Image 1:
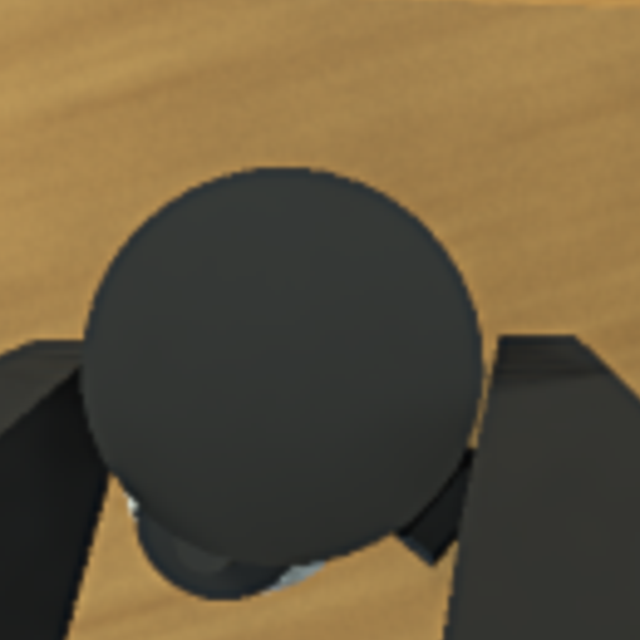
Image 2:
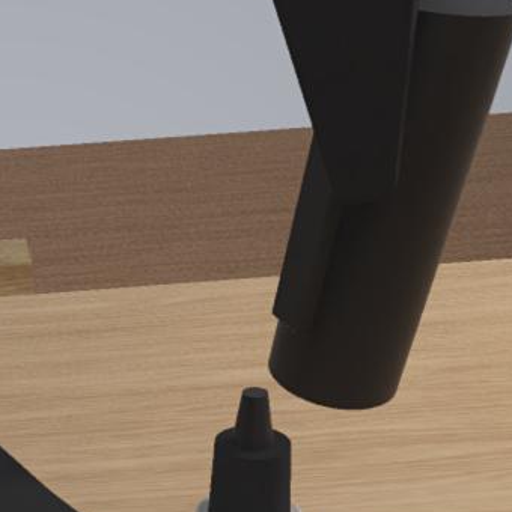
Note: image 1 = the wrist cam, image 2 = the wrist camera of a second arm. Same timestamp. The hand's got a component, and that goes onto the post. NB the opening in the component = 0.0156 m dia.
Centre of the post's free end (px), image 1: (205, 543)
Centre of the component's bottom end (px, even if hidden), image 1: (287, 379)
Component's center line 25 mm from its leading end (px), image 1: (286, 374)
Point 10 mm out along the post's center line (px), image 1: (186, 576)
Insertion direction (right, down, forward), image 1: [-0.03, -0.13, 0.99]
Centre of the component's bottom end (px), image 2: (331, 375)
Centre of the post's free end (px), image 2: (255, 392)
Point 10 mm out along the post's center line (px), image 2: (258, 335)
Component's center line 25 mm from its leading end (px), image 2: (374, 222)
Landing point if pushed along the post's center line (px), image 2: (327, 419)
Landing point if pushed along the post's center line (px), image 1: (298, 362)
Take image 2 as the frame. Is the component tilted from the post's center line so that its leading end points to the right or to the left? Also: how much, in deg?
9° left
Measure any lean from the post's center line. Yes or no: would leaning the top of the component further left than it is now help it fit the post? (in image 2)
yes
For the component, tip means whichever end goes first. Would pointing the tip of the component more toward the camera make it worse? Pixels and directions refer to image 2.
No
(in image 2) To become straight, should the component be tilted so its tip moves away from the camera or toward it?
It should be tilted so its tip moves toward the camera.
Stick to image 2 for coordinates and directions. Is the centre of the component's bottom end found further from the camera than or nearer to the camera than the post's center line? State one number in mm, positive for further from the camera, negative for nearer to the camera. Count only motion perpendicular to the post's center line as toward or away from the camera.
-8.6
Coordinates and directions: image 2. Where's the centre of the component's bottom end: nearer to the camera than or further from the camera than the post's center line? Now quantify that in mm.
8.6 mm nearer
